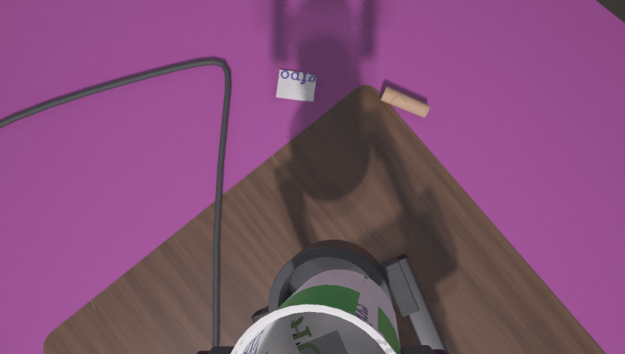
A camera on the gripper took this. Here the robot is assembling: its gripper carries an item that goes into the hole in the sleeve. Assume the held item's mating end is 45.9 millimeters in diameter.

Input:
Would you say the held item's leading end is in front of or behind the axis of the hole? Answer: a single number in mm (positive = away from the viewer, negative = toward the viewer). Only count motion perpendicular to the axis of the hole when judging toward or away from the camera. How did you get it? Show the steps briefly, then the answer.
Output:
Leading end at (341, 324), hole at (329, 309)
Gap along the axis ≈ 26.0 mm
Pushed straight in, it lands at (345, 306)
Its miss has a component of 9.0 px toward the viewer
Scale that way ≈ 2.03 px/mm
Offset = 9.0 / 2.03 = 4.4 mm
So: -4.4
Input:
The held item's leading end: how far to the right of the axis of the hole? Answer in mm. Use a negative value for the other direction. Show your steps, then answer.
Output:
Leading end at (341, 324), hole at (329, 309)
Gap along the axis ≈ 26.0 mm
Pushed straight in, it lands at (345, 306)
Its miss has a component of 14.9 px to the right
Scale that way ≈ 2.07 px/mm
Offset = 14.9 / 2.07 = 7.2 mm
So: +7.2
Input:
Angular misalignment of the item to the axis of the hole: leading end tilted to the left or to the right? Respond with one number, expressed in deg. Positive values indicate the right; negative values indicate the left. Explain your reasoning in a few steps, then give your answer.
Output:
Leading end at (341, 324)
20 mm back along its center line: (335, 341)
If it were straight, that would be at (337, 342)
The difference has a component of 2.1 px to the left
At about 2.73 px/mm, that's 2.1 / 2.73 = 0.8 mm
Its back end leans asin(0.8 / 20) = 2° that way, so its leading end points to the right
So: +2
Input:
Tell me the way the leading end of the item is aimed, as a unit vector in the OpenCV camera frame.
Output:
[0.19, 0.04, 0.98]
